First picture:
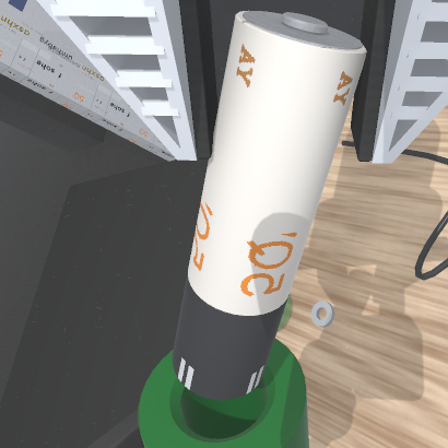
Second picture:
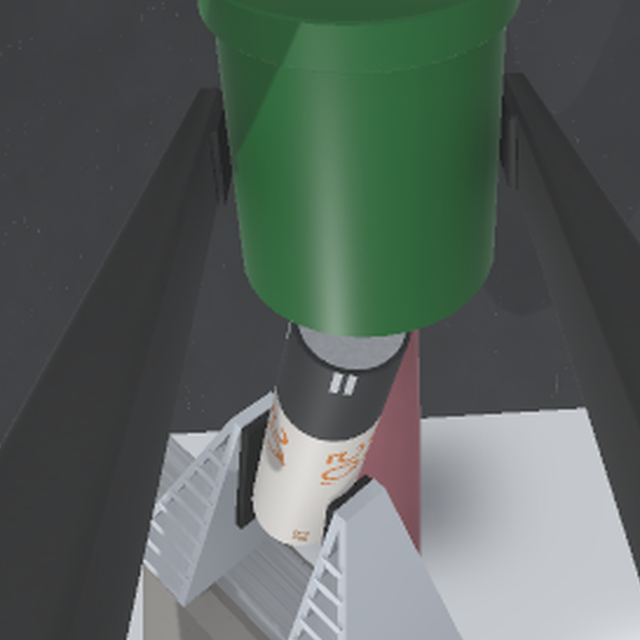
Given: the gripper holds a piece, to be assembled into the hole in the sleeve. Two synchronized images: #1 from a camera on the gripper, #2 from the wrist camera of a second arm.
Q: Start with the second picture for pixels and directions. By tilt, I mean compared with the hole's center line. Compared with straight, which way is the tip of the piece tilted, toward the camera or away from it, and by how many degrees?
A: Toward the camera, 13°
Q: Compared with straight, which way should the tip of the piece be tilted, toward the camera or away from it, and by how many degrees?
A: Away from the camera, 13°
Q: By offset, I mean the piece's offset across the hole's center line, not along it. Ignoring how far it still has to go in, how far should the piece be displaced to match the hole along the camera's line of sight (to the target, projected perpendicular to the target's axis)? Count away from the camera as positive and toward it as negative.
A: +1 mm
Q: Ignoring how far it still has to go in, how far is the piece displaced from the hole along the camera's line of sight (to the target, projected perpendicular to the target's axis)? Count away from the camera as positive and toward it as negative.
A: -1 mm
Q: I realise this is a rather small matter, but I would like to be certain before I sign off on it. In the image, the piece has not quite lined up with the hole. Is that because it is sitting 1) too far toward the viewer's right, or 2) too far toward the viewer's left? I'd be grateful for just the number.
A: 2
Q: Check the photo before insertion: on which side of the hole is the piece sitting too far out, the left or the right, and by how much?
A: The left, 3 mm
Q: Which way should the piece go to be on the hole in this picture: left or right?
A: right
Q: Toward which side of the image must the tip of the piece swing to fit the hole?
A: Left
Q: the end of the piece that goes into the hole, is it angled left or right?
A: right
